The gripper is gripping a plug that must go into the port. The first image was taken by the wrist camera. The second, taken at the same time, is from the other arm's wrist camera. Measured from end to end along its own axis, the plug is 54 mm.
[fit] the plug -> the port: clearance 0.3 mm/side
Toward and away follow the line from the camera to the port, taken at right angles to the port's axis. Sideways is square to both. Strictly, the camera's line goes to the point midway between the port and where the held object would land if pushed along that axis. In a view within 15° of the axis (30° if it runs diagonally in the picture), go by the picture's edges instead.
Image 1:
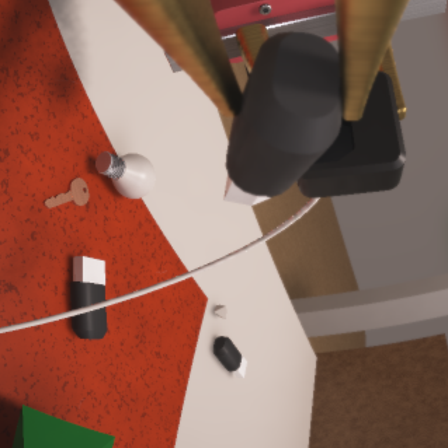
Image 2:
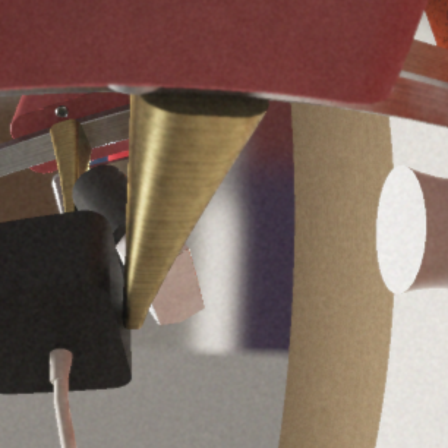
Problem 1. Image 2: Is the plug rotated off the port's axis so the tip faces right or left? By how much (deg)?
Right, 22°

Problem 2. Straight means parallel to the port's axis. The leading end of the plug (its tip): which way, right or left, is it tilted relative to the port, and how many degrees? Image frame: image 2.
Right, 22°

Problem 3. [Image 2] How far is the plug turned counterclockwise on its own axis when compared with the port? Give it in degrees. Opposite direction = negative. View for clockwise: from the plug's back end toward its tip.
-8

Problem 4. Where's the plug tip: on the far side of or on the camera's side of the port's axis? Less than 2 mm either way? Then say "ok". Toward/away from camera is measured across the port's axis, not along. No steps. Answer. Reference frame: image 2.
Far side

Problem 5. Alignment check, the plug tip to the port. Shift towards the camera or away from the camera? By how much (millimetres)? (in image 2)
Towards, 9 mm

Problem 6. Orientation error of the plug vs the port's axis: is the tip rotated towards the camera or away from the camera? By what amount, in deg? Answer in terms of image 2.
Towards, 8°

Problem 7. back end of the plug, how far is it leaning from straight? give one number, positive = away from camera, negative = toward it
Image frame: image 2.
+8°

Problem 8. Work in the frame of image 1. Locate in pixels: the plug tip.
(251, 167)

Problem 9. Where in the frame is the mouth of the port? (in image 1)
(329, 127)

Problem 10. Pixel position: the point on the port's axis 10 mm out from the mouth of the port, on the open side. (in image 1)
(327, 110)

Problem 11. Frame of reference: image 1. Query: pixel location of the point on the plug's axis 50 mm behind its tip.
(302, 82)

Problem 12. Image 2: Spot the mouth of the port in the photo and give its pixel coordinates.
(67, 280)

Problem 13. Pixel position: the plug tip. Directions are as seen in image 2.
(175, 293)

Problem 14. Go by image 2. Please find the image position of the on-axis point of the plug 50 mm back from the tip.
(102, 198)

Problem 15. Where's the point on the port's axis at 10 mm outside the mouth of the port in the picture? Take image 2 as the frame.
(70, 248)

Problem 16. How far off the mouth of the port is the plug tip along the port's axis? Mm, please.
3 mm

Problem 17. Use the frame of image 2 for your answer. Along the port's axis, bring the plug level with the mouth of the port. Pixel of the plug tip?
(176, 303)

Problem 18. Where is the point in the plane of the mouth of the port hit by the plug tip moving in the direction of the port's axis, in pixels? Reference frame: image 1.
(253, 171)

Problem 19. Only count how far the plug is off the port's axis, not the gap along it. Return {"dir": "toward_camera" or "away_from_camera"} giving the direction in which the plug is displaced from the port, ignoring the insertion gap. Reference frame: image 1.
{"dir": "toward_camera"}

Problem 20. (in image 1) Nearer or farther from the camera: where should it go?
farther

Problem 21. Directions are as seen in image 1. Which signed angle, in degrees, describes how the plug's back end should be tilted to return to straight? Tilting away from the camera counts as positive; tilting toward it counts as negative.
+11°

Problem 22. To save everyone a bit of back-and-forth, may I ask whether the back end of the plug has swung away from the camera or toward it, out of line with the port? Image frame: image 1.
Toward
